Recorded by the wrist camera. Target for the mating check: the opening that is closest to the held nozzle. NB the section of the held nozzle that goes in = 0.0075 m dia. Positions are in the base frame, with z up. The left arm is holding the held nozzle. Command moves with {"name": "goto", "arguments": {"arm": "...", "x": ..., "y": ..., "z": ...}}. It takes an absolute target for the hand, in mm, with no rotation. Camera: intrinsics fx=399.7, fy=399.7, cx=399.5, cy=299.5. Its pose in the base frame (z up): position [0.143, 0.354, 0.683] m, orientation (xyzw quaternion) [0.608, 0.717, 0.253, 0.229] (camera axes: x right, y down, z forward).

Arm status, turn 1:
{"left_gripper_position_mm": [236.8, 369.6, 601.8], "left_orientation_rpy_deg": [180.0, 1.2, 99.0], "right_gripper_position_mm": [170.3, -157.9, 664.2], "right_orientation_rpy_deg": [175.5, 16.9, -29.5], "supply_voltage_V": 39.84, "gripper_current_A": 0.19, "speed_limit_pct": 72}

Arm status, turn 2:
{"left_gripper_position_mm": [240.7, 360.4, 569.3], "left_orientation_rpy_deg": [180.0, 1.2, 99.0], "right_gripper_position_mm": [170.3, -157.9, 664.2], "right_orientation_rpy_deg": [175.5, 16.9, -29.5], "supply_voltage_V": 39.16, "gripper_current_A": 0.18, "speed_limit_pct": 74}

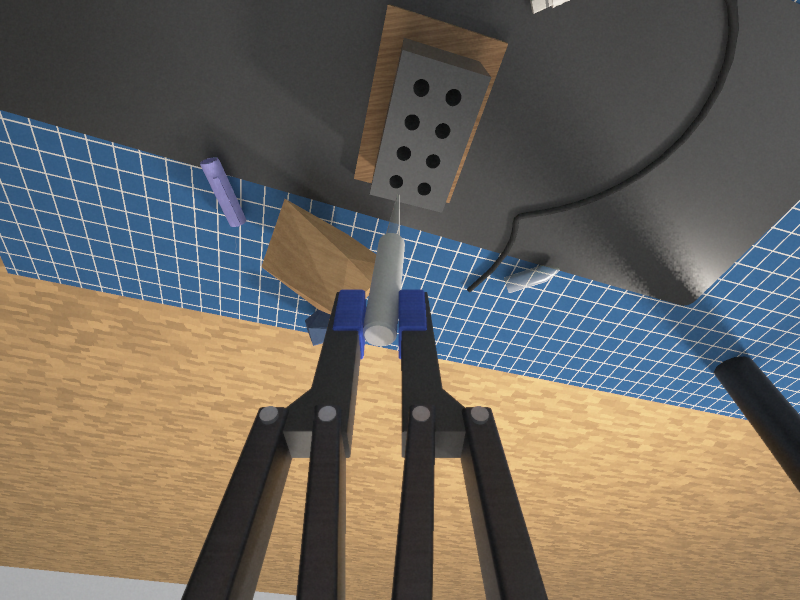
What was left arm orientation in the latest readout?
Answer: [180.0, 1.2, 99.0]
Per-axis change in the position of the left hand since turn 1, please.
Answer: [3.9, -9.2, -32.5]
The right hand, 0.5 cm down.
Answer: {"name": "goto", "arguments": {"arm": "right", "x": 170.3, "y": -157.9, "z": 659.2}}
